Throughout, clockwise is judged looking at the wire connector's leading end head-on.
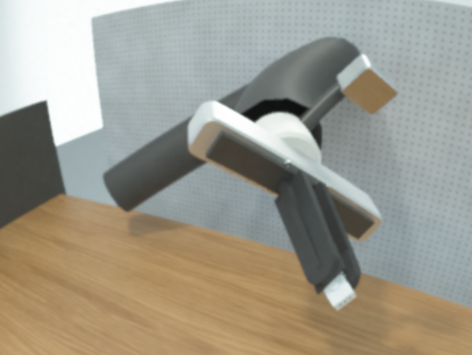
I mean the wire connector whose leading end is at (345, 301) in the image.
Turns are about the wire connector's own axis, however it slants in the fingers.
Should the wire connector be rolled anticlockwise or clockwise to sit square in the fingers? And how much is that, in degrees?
17° anticlockwise

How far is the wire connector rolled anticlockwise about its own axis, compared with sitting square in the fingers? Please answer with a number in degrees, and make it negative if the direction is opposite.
-17
